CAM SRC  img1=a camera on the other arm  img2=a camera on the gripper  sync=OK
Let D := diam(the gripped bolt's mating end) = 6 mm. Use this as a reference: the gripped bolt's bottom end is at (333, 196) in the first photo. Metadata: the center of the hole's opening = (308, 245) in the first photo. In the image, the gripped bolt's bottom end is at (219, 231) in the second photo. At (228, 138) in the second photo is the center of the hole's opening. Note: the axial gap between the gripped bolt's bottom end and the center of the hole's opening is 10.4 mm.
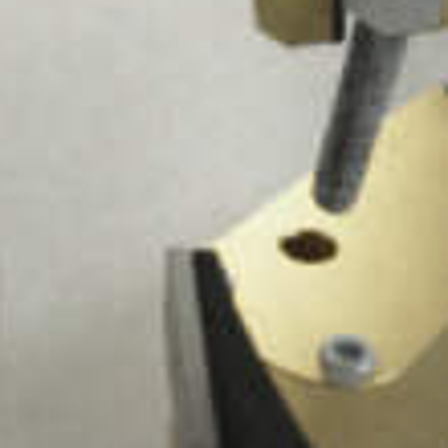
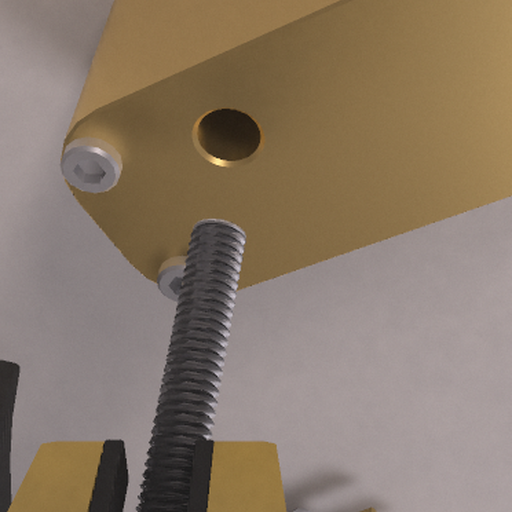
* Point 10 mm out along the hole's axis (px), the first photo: (315, 179)
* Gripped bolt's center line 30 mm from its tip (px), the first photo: (385, 15)
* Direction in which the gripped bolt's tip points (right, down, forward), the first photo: [-0.01, 0.59, 0.81]
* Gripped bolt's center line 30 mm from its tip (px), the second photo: (167, 509)
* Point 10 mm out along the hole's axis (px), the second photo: (219, 195)
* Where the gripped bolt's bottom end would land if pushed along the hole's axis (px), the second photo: (228, 171)
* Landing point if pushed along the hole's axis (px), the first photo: (324, 266)
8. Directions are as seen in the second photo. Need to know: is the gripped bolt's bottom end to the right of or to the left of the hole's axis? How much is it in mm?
Right, 0.6 mm
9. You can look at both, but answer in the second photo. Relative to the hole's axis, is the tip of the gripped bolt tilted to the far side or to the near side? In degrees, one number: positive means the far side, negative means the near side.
-20
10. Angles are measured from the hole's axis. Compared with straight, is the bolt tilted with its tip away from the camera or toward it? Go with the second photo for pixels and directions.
It's tilted with its tip toward the camera.
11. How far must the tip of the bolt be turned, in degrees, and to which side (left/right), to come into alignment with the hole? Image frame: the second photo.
2 degrees, left
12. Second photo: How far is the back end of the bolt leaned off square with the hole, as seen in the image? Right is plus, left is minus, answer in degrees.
-2°
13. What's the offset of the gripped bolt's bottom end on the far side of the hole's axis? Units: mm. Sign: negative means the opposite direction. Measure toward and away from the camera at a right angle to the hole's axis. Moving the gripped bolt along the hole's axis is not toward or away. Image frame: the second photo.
4.6
